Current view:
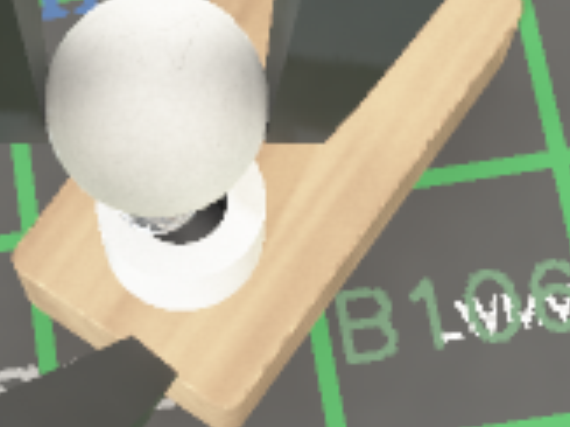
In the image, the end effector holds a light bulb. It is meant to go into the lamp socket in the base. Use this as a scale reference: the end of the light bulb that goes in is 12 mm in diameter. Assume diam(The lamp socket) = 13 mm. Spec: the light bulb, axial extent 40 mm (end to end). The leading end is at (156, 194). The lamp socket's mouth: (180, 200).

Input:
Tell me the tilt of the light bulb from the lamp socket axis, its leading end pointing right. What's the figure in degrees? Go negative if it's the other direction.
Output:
-3
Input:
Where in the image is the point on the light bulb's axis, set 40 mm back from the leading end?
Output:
(156, 52)
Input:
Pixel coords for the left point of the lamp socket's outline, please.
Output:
(133, 205)
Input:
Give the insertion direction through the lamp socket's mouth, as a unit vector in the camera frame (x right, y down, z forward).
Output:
[0.05, 0.25, 0.97]
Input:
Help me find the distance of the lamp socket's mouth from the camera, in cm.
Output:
19.2 cm
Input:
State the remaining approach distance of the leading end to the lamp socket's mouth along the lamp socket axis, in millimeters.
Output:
2.0 mm
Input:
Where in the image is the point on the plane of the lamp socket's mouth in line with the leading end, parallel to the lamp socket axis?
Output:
(157, 200)
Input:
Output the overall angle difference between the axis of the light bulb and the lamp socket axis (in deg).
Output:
3°
